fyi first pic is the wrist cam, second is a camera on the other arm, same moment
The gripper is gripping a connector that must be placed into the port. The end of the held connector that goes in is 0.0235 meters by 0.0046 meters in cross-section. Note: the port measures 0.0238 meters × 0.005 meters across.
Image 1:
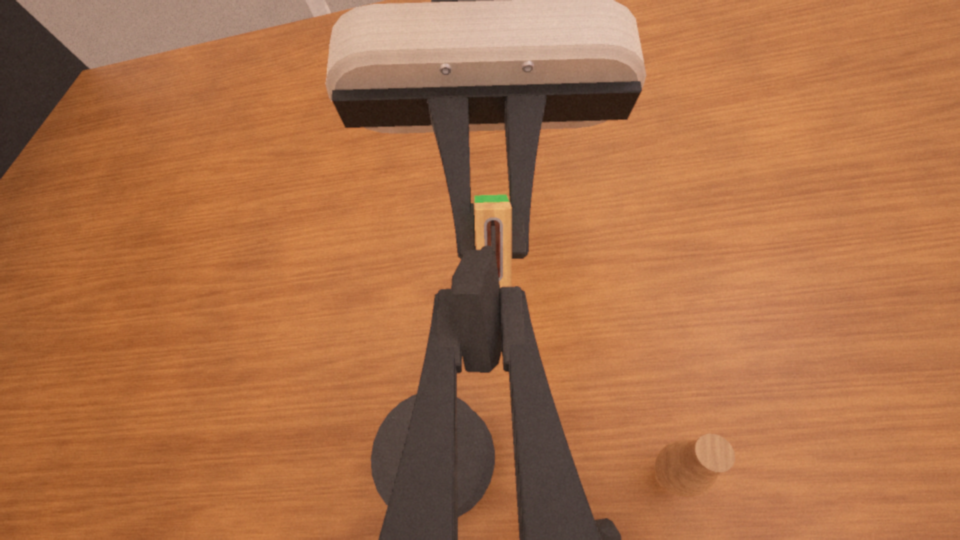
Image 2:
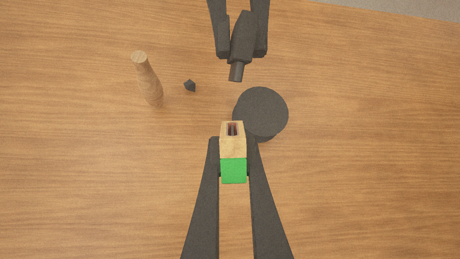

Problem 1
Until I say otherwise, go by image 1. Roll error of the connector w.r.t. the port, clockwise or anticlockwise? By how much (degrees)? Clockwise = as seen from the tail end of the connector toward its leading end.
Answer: 6 degrees anticlockwise

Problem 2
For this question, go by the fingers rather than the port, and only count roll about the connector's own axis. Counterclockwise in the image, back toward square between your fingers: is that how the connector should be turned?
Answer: No

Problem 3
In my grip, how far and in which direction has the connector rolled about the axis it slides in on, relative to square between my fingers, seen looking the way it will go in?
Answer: 7° counterclockwise

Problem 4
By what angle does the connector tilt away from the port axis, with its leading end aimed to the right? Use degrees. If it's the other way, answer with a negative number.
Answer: 13

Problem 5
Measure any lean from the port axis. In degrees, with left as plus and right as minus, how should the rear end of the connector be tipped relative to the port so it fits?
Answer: -13°

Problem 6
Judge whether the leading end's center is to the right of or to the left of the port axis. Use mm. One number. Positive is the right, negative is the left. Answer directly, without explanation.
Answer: -1.9

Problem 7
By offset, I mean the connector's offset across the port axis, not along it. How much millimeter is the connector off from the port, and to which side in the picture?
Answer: 1.9 mm to the left

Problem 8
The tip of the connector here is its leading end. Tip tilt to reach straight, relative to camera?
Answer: 5° away from the camera.

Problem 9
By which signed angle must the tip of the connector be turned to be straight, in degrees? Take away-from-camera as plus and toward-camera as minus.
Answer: +5°

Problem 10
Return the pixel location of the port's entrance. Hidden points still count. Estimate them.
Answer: (493, 250)

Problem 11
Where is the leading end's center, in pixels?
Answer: (491, 278)

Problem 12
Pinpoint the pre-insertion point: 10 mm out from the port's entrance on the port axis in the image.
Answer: (495, 259)

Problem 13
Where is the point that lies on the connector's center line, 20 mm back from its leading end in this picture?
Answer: (479, 312)

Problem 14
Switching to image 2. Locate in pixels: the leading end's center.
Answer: (234, 81)

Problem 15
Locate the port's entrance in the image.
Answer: (232, 128)

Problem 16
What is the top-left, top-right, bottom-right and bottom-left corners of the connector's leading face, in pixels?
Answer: (227, 80), (232, 80), (242, 82), (235, 82)

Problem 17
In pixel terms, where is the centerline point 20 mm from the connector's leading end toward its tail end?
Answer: (241, 42)

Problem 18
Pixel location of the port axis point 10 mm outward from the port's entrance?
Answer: (231, 111)

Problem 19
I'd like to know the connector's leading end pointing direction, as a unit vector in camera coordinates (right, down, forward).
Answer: [-0.18, 0.96, 0.21]

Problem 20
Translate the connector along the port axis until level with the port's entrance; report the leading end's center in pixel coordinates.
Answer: (235, 128)

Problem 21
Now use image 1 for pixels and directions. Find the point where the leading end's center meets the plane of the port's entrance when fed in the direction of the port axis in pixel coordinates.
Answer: (489, 252)

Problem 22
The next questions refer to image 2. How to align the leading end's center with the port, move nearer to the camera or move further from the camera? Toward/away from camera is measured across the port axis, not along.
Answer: nearer
